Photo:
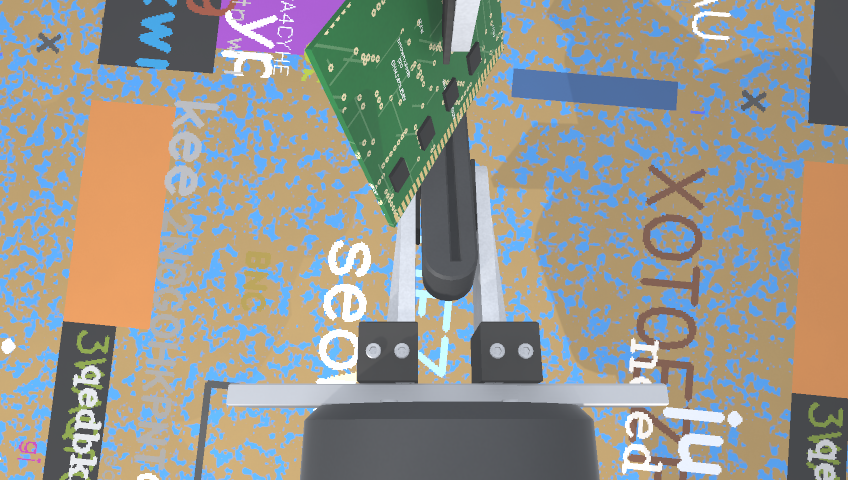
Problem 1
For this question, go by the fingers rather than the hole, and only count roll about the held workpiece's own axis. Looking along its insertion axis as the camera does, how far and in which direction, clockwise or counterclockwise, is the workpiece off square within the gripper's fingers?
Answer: It's 30° clockwise off square in the fingers.

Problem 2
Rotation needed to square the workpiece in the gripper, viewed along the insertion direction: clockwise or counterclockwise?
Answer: Counterclockwise

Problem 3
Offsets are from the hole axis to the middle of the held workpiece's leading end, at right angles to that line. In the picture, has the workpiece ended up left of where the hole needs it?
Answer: Yes

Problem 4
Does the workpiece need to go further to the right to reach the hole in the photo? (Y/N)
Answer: Y

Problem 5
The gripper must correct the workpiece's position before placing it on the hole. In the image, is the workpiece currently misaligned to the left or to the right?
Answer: To the left

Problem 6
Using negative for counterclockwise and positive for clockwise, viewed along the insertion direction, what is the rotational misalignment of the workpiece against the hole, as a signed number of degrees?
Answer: +30°

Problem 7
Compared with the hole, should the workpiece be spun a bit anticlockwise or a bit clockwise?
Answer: anticlockwise

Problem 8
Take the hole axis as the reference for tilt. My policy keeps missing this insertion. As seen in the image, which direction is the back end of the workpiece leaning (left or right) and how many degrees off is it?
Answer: Left, 11 degrees

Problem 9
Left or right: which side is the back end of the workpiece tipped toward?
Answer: Left

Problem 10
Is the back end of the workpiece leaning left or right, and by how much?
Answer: Left, 11°

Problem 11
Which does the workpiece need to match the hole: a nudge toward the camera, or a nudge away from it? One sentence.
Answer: It needs a nudge away from the camera.

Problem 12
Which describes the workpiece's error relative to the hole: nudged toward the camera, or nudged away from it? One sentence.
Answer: It's nudged toward the camera.

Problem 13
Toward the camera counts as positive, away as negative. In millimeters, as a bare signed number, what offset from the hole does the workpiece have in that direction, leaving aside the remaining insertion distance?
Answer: 4.8
